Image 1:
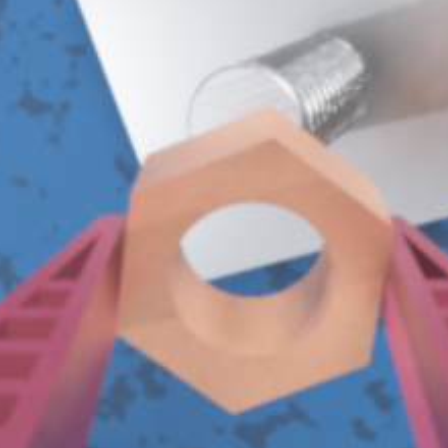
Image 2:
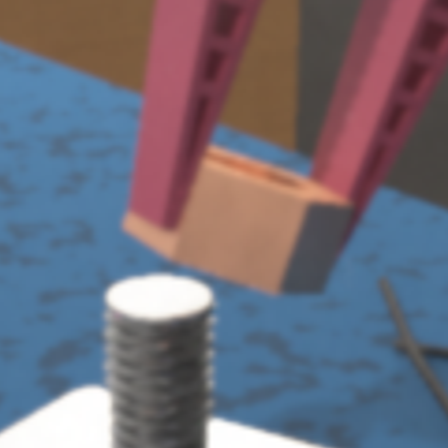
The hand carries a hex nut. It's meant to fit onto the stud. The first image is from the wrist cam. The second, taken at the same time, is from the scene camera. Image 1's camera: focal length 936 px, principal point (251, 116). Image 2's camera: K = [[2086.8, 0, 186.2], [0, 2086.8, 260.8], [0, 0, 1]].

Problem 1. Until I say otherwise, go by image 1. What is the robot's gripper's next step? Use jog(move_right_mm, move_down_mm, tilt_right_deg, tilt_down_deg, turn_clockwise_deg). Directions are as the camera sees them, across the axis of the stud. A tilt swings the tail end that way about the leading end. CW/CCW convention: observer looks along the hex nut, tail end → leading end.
jog(-5.7, -14.9, -21, -2, 0)
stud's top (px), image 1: (244, 128)
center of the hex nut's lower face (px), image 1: (252, 231)
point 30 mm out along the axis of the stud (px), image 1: (171, 170)
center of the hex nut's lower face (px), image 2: (222, 262)
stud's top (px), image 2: (159, 296)
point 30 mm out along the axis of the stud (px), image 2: (160, 162)
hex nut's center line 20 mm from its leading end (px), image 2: (253, 172)
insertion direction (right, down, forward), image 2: [-0.01, 0.94, 0.34]
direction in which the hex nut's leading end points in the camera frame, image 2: [-0.32, 0.94, 0.15]
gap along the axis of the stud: 11.1 mm
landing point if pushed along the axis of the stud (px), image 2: (222, 311)
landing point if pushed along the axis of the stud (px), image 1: (274, 212)

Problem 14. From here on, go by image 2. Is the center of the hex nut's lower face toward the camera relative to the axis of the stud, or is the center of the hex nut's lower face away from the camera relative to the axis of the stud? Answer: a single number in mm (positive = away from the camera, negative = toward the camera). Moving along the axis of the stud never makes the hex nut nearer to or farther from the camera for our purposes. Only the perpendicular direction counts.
-8.7

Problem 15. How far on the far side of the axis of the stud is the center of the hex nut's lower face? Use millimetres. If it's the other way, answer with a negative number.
-8.7

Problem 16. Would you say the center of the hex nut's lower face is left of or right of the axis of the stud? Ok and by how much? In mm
right, 13.3 mm

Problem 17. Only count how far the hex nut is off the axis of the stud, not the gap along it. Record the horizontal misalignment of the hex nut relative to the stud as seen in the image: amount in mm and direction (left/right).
13.3 mm right
